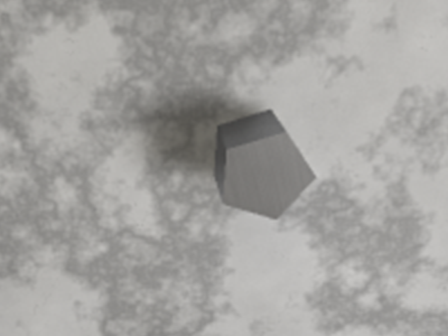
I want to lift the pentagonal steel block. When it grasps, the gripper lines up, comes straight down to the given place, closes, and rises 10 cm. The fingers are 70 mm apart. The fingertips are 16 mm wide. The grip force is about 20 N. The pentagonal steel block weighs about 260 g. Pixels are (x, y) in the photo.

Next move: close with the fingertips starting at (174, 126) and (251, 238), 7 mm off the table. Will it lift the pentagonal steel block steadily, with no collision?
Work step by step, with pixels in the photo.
Way in: clear.
The fingers overlap it by 23 mm from their tips.
They meet a corner or a slope.
That's too steep for friction to hold.
Answer: No
